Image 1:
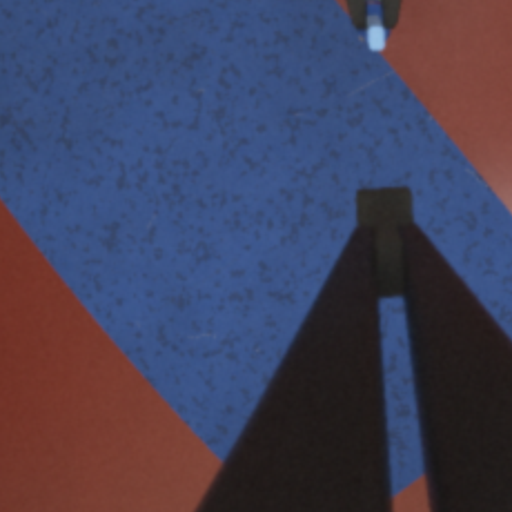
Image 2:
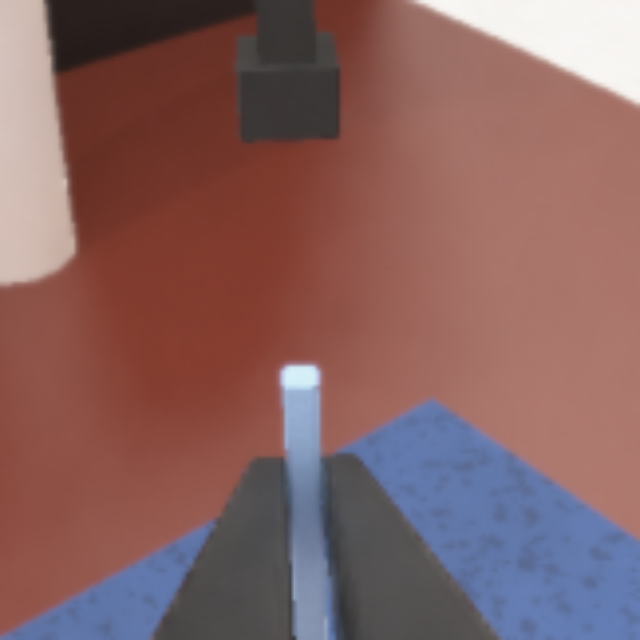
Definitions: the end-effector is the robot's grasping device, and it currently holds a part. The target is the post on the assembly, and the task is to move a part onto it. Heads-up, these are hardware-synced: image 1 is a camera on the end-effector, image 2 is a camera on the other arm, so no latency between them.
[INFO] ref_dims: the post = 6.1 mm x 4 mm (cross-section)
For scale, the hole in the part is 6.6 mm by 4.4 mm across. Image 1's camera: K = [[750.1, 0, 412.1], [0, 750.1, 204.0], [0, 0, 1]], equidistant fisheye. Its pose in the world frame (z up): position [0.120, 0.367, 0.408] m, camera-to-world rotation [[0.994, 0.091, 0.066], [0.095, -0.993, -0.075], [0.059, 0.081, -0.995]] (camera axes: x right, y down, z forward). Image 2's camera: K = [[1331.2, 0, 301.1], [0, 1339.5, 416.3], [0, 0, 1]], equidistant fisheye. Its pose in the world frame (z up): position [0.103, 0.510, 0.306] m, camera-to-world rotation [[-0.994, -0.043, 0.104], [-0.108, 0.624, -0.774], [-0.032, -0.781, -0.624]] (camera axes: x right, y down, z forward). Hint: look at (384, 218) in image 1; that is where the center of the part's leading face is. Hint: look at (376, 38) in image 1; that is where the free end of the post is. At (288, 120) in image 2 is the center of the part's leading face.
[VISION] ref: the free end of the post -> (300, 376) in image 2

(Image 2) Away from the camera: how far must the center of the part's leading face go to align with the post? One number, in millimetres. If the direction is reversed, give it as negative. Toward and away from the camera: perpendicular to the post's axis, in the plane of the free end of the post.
-41.6

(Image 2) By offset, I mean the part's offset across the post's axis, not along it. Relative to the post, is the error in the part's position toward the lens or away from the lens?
Away from the lens

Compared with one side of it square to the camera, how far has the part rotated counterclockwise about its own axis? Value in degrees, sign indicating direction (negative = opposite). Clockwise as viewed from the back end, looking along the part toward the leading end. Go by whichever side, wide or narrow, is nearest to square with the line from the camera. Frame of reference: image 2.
+1

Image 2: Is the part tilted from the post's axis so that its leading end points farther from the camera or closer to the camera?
farther

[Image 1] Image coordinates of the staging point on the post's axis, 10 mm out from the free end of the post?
(377, 42)

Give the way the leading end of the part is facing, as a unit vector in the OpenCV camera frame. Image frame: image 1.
[-0.05, -0.16, 0.99]

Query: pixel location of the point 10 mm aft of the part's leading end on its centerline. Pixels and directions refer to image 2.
(285, 49)

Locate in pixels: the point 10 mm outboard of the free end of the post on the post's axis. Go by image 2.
(296, 290)

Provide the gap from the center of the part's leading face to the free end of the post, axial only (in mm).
19.2

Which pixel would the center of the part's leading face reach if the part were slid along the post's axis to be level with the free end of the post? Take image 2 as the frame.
(294, 255)

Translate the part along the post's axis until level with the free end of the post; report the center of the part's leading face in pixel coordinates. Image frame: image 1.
(382, 194)
